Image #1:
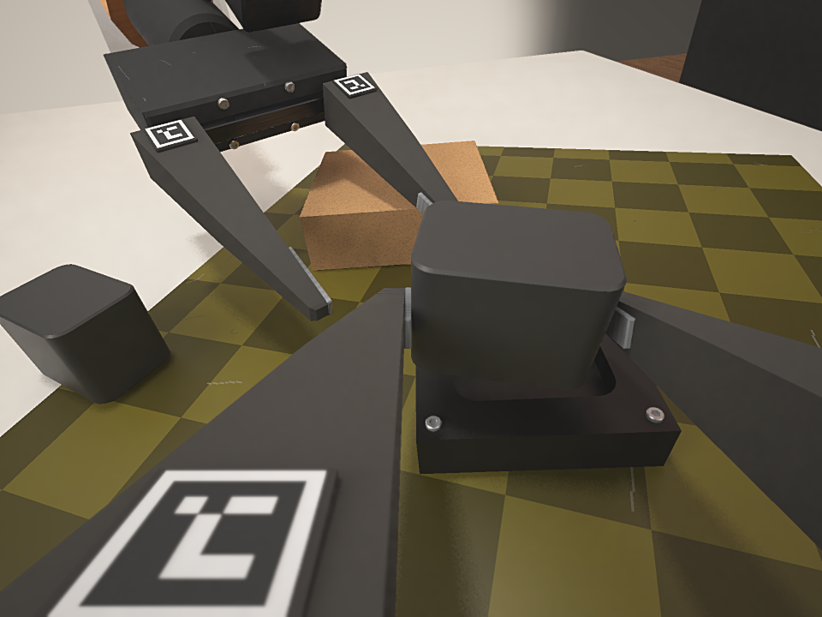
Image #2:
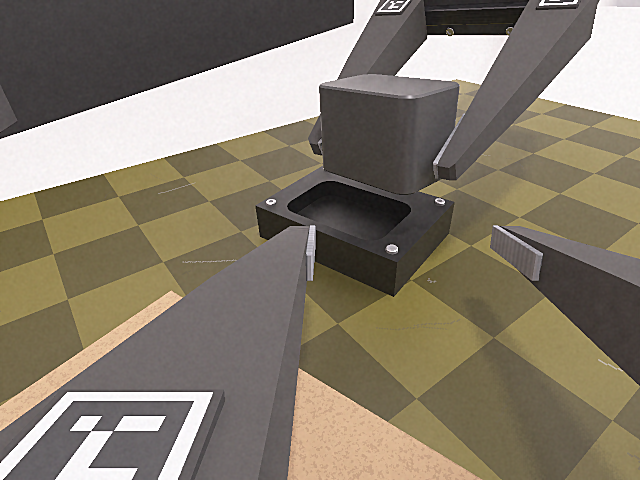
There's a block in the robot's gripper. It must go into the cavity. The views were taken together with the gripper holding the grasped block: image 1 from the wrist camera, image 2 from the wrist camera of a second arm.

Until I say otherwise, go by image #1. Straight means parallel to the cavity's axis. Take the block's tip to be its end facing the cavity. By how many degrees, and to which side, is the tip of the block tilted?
5° to the left
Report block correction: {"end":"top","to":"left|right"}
{"end":"top","to":"left"}
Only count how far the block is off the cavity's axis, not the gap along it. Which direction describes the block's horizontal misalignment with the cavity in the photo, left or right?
Left
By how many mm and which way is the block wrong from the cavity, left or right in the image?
10.2 mm left
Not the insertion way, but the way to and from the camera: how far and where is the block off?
12.3 mm too close to the camera
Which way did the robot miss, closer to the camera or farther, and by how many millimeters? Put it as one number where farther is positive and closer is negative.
-12.3 mm
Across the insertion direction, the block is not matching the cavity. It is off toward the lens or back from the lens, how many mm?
Toward the lens, 12.3 mm.
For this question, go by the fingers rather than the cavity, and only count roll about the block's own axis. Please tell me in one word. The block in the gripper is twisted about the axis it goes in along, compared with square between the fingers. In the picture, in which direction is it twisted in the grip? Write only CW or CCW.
CW
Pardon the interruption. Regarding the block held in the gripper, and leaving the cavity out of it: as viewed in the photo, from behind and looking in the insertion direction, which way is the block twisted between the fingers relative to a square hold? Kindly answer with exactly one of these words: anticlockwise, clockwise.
clockwise
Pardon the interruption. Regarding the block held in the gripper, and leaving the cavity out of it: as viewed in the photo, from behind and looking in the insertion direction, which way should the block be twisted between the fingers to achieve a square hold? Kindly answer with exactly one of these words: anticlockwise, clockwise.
anticlockwise
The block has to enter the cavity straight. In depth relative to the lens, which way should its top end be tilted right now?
Away from the lens
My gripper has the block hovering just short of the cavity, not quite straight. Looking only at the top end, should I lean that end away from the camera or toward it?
Away from the camera.
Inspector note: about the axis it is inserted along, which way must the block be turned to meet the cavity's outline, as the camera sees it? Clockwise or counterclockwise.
counterclockwise
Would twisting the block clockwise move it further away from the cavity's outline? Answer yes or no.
Yes
